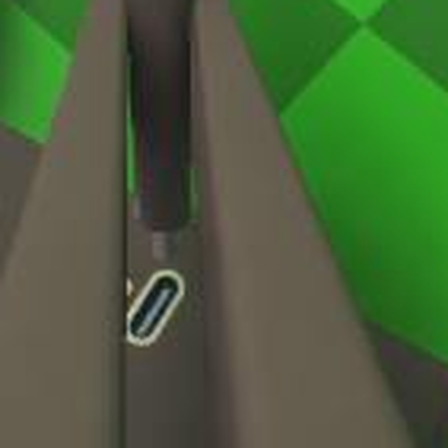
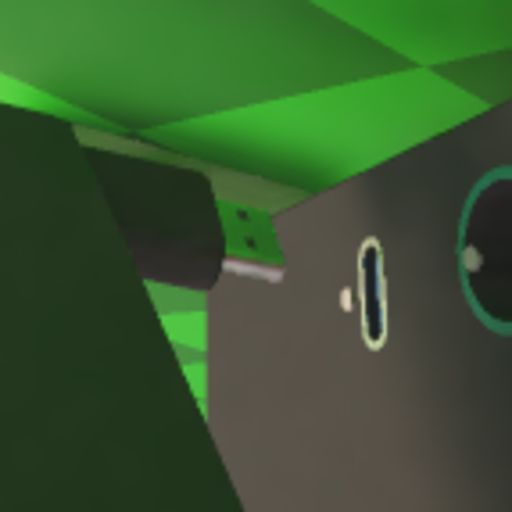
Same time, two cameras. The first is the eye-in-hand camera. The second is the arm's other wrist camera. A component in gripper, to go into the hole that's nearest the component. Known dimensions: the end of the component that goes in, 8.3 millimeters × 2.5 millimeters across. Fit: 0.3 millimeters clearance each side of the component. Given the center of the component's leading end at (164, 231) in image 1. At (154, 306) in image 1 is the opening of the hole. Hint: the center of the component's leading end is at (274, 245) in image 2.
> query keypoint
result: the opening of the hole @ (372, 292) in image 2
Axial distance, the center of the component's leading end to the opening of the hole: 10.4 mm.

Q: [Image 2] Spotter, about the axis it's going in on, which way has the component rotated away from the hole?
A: Counterclockwise
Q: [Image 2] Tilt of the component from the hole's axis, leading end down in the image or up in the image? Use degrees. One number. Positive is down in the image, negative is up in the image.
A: 1
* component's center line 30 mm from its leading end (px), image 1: (158, 31)
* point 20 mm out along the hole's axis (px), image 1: (152, 190)
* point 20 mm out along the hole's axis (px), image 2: (182, 254)
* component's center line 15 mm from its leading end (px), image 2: (129, 213)
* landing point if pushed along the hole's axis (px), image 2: (370, 265)
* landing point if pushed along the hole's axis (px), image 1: (164, 289)
